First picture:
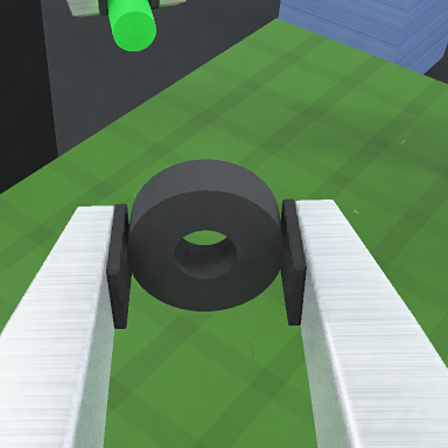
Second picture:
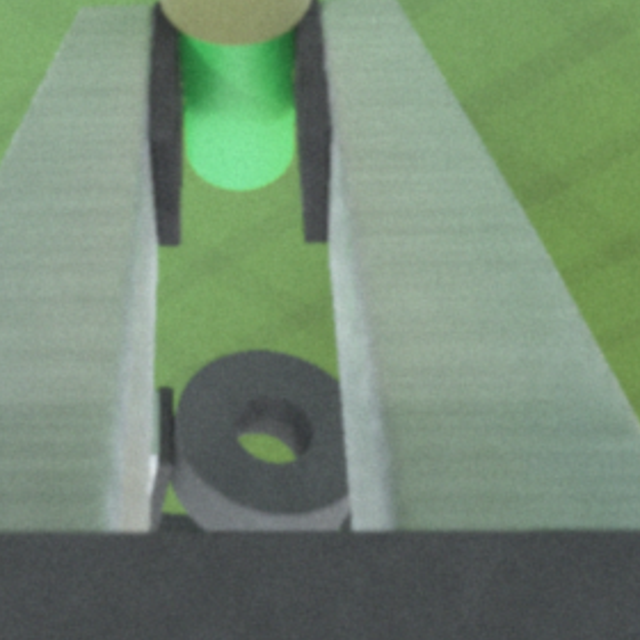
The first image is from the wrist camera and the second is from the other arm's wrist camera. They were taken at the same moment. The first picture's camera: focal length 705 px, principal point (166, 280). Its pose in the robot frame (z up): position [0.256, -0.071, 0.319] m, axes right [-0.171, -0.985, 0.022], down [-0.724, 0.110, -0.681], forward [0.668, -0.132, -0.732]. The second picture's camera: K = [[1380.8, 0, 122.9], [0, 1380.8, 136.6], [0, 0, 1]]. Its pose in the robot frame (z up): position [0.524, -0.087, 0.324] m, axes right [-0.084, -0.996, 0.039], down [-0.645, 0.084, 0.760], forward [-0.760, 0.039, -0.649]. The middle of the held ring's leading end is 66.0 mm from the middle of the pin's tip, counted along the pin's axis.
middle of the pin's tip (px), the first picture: (134, 31)
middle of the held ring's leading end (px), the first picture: (204, 222)
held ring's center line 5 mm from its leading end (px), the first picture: (204, 238)
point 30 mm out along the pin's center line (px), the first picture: (154, 104)
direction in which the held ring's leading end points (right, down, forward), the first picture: [0.03, -0.67, 0.74]
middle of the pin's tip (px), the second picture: (239, 146)
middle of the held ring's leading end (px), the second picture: (273, 428)
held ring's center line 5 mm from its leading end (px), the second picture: (266, 448)
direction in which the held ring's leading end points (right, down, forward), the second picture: [0.11, -0.71, -0.69]
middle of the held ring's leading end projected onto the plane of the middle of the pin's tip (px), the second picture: (275, 134)
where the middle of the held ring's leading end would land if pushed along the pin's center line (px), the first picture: (149, 35)
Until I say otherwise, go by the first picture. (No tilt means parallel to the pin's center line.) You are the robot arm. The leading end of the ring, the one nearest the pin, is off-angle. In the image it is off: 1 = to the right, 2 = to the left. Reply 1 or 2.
1
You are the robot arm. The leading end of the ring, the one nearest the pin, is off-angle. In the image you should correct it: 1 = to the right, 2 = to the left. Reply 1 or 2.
2
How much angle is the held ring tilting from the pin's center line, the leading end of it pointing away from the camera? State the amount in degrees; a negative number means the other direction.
10
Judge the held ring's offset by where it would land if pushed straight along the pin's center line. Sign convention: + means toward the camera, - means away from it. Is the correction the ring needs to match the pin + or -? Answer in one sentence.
The correction is +.
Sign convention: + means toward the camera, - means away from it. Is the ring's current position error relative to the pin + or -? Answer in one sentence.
The error is -.
